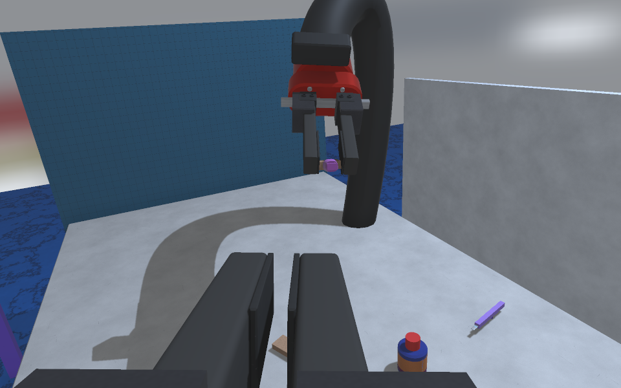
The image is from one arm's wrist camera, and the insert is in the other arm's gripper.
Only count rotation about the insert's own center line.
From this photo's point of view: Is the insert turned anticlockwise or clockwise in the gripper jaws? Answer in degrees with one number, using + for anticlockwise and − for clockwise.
6
